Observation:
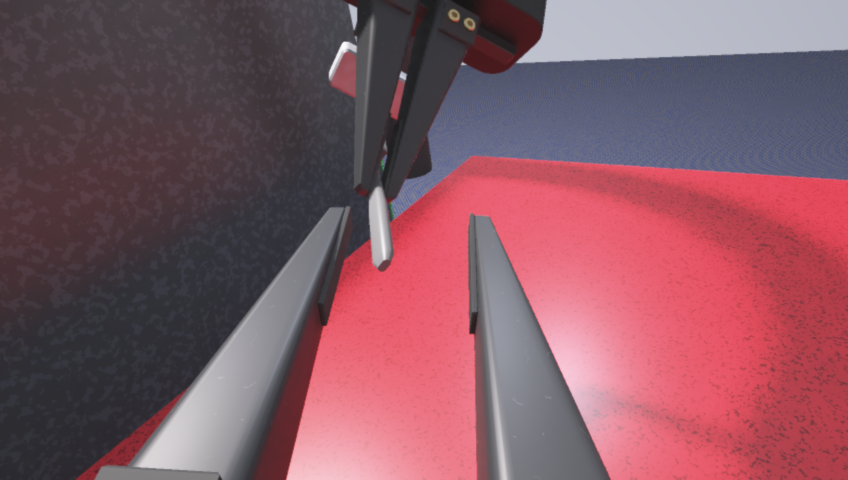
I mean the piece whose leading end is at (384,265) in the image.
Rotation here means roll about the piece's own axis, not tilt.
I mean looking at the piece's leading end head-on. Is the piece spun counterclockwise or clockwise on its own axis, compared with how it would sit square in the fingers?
clockwise
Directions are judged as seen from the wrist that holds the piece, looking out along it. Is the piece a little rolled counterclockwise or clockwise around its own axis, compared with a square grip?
counterclockwise
